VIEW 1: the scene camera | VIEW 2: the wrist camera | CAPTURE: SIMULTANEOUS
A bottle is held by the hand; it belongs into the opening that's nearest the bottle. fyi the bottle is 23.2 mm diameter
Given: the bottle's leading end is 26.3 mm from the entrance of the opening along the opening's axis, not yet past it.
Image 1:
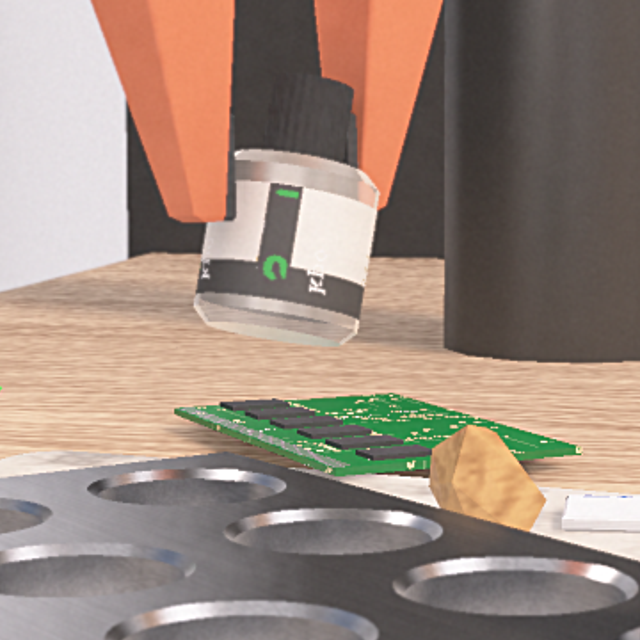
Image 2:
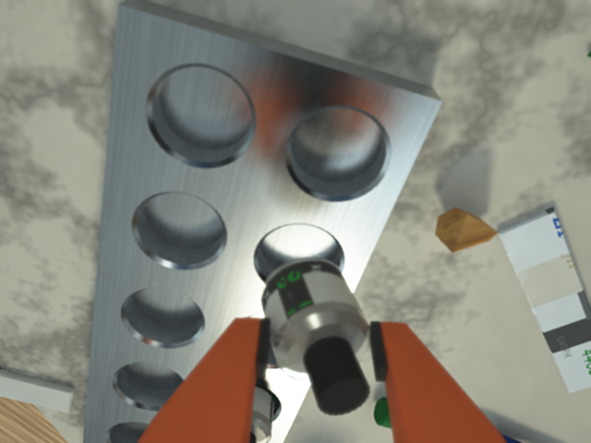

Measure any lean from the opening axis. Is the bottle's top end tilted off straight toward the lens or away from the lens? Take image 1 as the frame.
Away from the lens, 12 degrees.

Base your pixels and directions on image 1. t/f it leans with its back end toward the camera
false

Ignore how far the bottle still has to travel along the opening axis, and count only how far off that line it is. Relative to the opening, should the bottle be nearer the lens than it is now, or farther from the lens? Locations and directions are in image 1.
Nearer

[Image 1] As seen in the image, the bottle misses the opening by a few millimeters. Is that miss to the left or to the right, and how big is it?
To the left, 8 mm

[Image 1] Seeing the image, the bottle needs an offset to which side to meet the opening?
The right

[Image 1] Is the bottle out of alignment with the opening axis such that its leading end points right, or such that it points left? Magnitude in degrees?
left, 9°
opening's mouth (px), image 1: (333, 530)
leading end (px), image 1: (273, 334)
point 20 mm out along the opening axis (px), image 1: (333, 387)
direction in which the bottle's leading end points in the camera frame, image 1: [-0.15, 0.98, -0.10]
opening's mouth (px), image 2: (299, 261)
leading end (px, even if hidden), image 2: (301, 287)
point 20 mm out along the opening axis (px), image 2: (298, 303)
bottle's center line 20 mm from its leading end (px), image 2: (322, 341)
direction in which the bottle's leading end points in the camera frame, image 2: [-0.24, -0.52, 0.82]
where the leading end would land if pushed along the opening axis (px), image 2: (302, 232)
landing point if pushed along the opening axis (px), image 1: (273, 518)
